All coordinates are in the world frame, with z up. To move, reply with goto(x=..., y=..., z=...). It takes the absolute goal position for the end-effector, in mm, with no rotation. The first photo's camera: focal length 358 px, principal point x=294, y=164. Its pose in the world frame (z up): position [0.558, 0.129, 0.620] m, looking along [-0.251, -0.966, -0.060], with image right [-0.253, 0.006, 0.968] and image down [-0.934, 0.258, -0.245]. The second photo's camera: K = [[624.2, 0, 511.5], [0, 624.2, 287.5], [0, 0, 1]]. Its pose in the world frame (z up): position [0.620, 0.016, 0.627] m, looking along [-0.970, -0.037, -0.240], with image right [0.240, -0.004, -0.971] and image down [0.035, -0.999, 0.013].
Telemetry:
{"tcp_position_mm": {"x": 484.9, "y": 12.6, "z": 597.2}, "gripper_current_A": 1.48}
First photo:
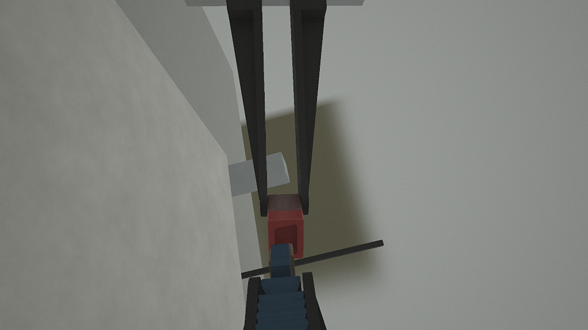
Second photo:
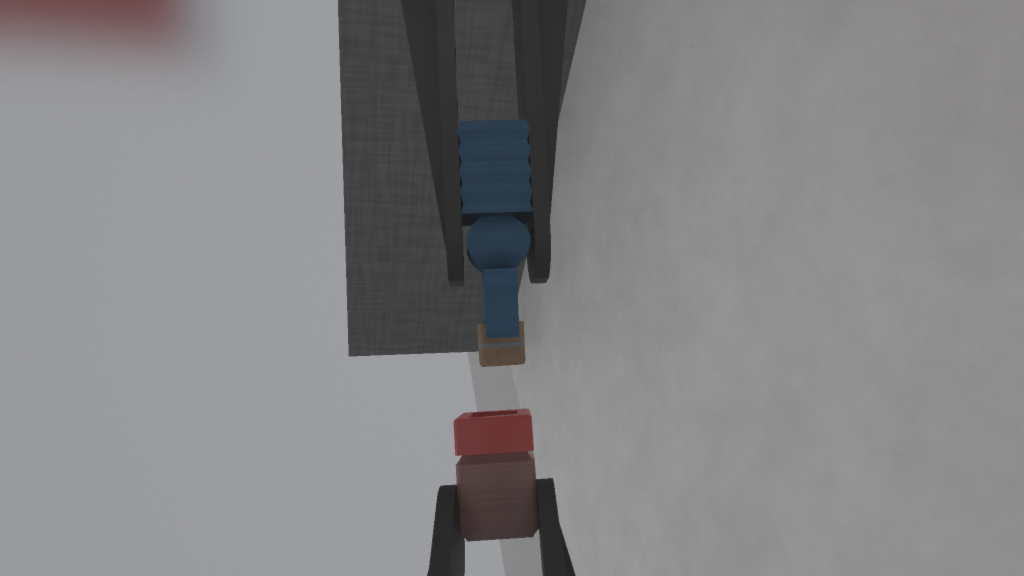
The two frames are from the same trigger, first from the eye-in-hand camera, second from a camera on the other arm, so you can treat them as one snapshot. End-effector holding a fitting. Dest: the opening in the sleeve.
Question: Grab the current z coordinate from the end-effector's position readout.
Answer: 597.2 mm
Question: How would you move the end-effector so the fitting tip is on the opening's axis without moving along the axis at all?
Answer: goto(x=486.1, y=12.8, z=599.8)
